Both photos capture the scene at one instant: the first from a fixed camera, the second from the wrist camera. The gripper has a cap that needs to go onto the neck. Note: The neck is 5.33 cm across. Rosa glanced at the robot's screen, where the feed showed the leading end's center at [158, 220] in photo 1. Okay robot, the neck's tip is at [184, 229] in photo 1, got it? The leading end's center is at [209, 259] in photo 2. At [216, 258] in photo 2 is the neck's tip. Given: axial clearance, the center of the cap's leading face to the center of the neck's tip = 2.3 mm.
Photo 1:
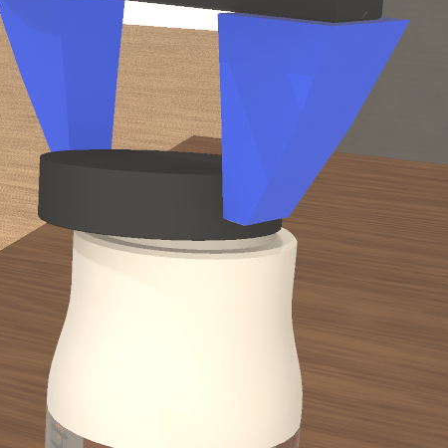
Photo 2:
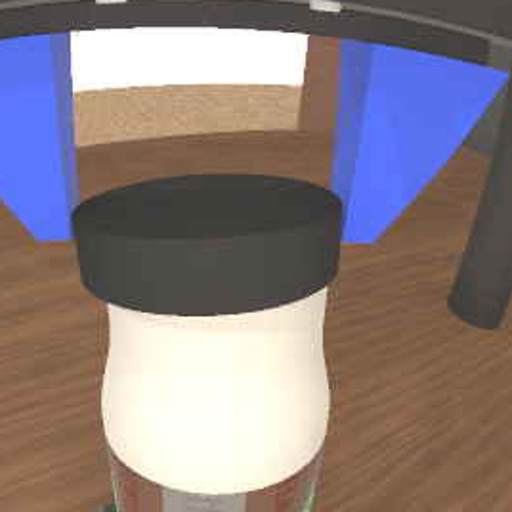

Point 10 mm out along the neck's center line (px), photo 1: [187, 187]
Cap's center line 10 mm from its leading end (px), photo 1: [161, 178]
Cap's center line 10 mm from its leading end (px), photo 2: [206, 216]
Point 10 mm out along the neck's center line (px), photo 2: [216, 218]
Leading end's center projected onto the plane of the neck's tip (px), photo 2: [209, 269]
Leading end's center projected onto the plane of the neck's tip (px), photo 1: [158, 229]
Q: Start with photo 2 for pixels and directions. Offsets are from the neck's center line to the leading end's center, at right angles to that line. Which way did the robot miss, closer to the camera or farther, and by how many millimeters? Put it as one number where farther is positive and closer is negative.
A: -7 mm
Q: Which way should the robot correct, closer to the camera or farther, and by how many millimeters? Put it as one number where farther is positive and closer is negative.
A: +7 mm
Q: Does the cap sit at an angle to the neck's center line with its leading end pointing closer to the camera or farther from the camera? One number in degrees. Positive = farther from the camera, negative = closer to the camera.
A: -2
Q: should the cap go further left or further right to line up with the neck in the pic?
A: further right
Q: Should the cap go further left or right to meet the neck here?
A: right
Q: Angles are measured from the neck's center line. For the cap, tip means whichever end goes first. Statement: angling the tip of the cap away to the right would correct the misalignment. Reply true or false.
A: false
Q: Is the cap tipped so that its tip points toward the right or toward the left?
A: Its tip points toward the right.
